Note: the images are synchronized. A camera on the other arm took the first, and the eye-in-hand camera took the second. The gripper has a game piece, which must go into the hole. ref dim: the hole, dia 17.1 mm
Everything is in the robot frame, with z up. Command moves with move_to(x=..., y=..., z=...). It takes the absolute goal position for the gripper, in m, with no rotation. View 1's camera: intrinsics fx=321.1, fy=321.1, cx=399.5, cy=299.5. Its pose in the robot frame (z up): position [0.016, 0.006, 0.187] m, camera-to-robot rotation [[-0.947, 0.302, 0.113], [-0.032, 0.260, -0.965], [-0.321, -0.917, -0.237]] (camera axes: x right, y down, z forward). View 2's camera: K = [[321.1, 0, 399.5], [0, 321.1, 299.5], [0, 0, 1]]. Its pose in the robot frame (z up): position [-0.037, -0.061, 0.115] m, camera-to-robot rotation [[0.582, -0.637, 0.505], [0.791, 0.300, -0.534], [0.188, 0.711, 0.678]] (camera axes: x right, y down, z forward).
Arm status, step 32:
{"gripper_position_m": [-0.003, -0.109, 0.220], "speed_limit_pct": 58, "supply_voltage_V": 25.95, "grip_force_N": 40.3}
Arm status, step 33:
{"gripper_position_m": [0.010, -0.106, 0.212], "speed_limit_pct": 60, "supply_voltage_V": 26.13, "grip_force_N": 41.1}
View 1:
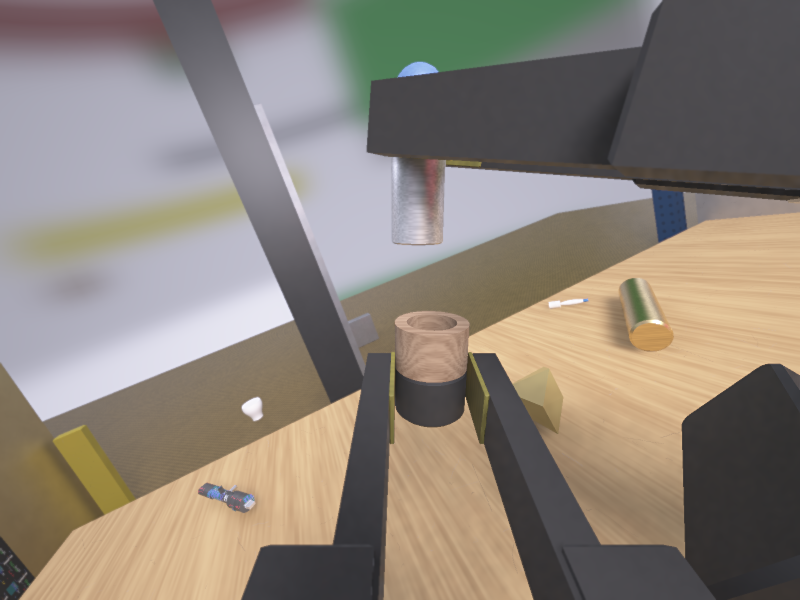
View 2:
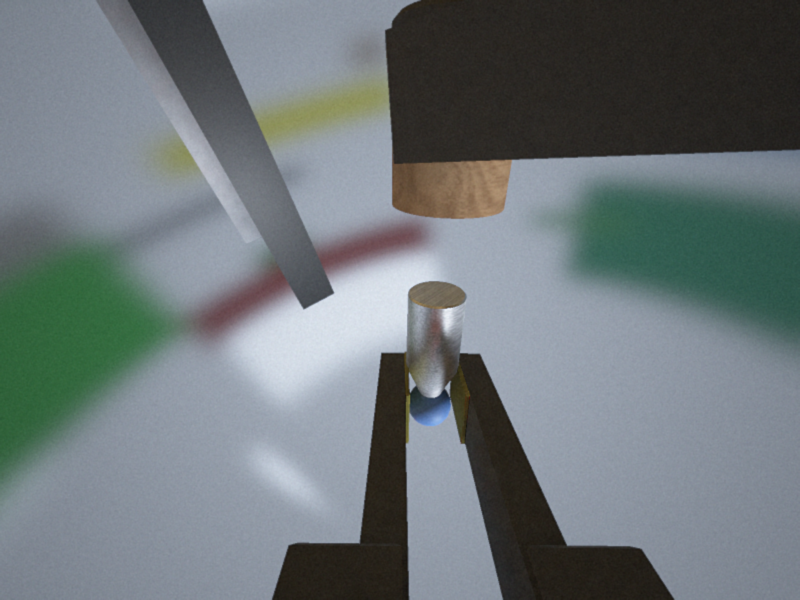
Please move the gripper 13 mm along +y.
move_to(x=0.010, y=-0.093, z=0.212)
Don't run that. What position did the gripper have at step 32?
[-0.003, -0.109, 0.220]
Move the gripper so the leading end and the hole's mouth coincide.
move_to(x=0.013, y=-0.102, z=0.186)
